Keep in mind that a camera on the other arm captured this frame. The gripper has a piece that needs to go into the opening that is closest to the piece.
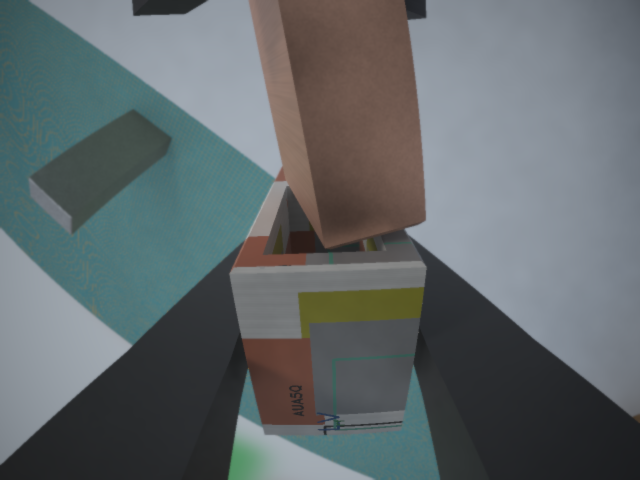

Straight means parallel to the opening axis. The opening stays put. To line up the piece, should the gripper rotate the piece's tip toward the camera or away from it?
Rotate the tip 5° toward the camera.
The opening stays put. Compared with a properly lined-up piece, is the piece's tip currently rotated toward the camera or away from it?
The tip is rotated 5° away from the camera.
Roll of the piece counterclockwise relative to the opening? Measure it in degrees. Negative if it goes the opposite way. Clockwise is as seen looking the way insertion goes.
14
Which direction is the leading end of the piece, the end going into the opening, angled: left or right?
right
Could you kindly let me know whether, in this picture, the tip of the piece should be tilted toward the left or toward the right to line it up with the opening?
The tip should be tilted toward the left.
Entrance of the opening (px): [323, 209]
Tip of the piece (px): [341, 199]
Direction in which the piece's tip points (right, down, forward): [0.17, 0.86, 0.47]
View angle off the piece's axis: 68°
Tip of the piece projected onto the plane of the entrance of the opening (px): [341, 208]
